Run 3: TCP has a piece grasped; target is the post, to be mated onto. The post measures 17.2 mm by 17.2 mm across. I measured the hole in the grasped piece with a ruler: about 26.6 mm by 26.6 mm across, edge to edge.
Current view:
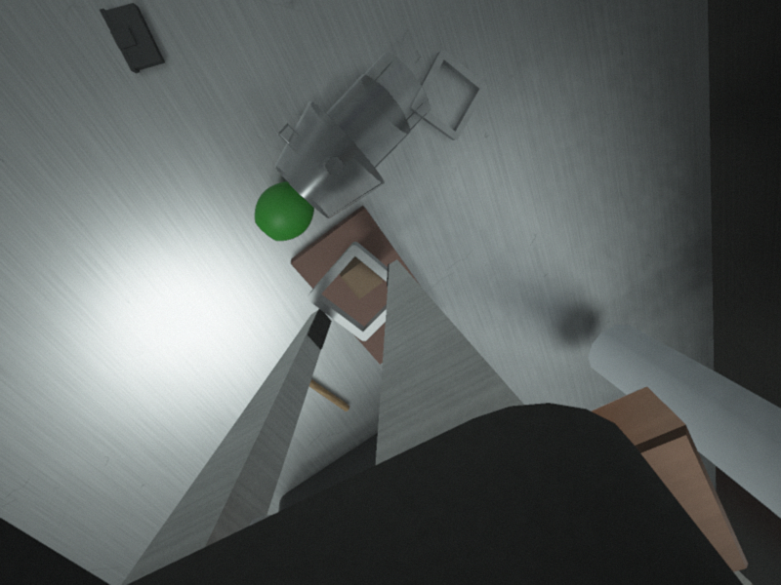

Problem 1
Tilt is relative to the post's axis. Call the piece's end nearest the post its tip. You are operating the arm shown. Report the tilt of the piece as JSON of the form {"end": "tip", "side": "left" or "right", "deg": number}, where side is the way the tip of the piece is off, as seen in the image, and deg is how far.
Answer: {"end": "tip", "side": "right", "deg": 13}
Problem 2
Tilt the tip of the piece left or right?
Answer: Left
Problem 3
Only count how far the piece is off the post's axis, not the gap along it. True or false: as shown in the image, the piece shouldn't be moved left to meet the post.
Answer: True
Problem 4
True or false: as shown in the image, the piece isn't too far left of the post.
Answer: False
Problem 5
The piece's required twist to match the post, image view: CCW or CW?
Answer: CW
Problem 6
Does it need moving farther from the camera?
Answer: Yes.
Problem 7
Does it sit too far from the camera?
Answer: No.
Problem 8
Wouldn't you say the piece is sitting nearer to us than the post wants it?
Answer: Yes
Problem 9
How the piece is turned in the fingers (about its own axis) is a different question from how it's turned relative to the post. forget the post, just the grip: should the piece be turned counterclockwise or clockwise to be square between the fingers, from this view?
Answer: clockwise
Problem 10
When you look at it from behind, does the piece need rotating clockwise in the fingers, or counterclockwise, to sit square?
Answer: clockwise
